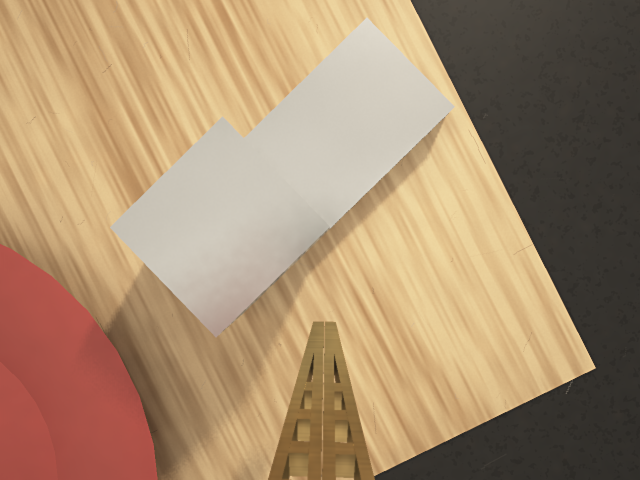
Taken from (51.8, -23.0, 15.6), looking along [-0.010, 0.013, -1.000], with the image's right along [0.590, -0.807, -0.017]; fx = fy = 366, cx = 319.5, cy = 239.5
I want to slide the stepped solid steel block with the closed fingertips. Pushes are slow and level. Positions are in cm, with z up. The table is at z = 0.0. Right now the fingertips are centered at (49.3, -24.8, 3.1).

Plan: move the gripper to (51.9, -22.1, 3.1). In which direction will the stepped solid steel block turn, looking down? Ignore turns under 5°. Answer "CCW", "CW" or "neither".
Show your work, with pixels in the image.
The push goes from (324, 329) to (306, 223).
In the image, it goes mostly up.
The center of mass is at (267, 198). Projected to the push's height, it's at (260, 193).
The push's line passes right of the center of mass.
Pushing up, right of the center of mass, turns it counterclockwise.
Answer: CCW
